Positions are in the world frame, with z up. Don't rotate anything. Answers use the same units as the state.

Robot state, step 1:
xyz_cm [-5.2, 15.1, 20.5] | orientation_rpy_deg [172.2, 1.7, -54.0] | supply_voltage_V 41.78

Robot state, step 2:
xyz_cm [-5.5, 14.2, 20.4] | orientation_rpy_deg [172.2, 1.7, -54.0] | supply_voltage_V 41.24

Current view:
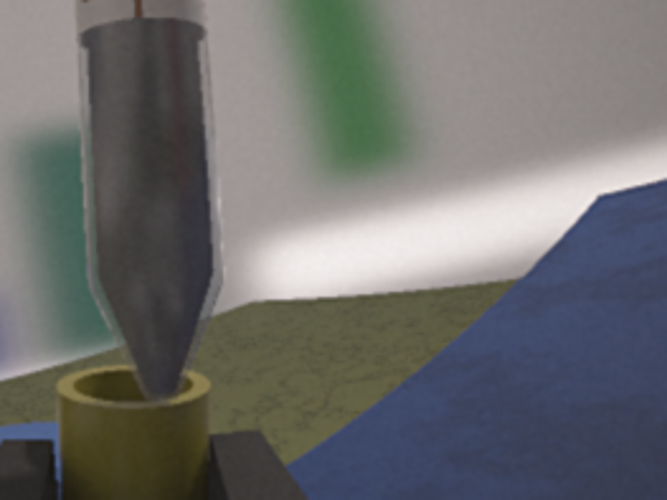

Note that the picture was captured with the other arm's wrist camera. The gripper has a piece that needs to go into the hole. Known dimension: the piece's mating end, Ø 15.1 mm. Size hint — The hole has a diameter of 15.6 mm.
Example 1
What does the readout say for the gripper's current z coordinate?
20.4 cm
